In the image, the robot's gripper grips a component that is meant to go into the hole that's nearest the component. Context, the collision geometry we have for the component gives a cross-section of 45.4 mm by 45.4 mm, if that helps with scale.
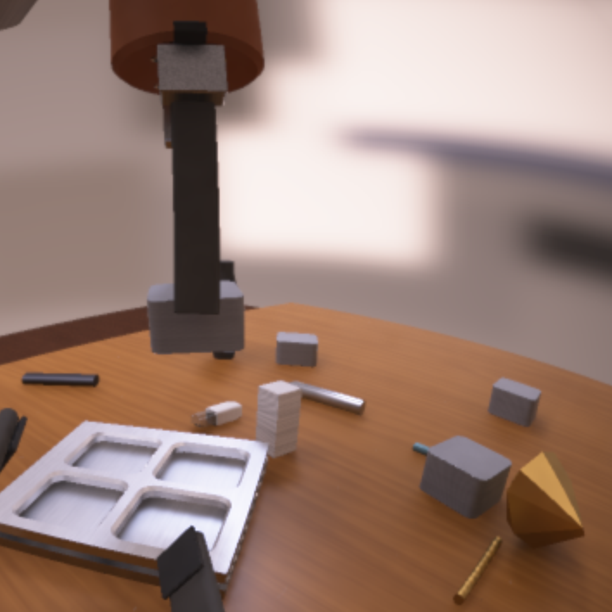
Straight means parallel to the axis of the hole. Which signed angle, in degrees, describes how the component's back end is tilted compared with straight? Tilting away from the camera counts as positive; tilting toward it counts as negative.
-3°

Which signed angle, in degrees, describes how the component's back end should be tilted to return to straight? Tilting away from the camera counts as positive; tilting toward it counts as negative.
+3°

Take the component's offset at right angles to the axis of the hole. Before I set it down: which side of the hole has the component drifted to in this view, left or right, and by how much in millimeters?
Left, 3.7 millimeters

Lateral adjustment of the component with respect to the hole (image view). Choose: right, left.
Right

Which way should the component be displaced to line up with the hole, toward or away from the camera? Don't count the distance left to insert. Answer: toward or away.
away
